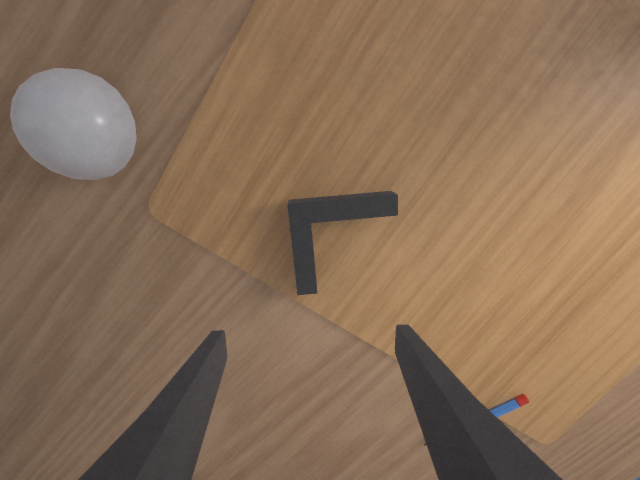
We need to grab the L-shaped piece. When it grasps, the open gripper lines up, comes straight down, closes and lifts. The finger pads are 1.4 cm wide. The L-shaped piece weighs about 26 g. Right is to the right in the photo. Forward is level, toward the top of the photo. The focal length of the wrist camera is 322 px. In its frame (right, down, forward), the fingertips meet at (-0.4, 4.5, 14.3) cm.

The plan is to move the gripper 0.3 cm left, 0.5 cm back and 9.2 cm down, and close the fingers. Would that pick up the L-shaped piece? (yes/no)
yes
